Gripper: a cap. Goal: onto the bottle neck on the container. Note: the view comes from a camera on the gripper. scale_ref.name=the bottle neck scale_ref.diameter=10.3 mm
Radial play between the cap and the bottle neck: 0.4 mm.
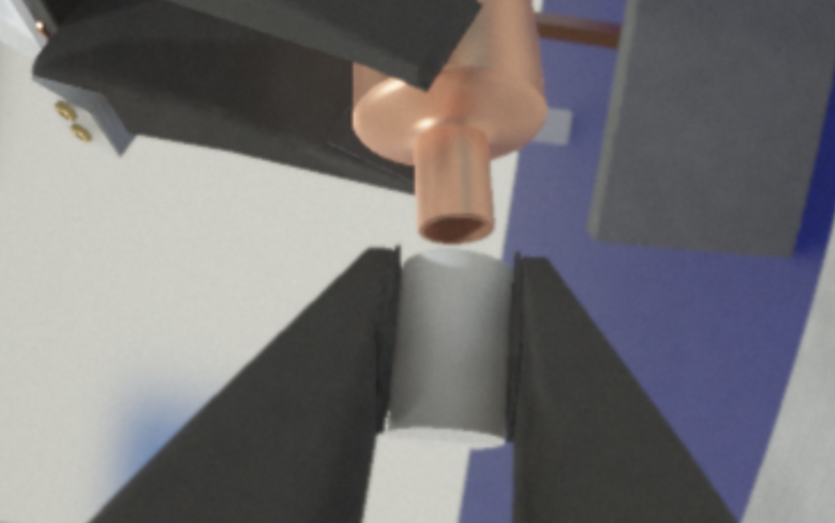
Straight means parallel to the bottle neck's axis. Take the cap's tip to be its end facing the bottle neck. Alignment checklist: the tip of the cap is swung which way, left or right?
right
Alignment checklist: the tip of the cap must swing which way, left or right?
left
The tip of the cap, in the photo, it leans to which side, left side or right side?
right
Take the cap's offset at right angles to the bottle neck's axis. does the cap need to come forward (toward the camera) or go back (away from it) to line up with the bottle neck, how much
forward, 3 mm
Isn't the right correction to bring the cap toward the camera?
Yes
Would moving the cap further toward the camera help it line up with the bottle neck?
Yes
